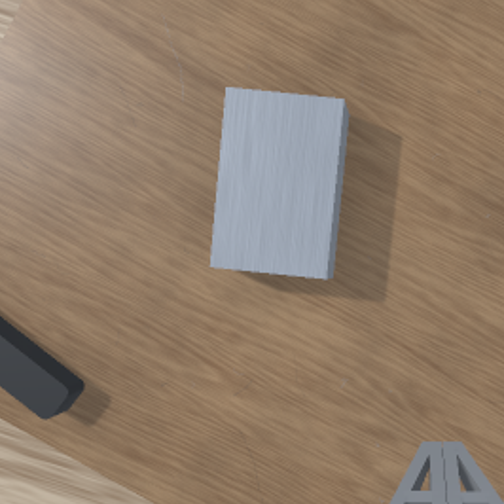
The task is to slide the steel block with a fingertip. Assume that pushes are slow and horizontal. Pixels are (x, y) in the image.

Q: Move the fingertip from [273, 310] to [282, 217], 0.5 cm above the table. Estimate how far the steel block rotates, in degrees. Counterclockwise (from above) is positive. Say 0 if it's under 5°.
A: 0
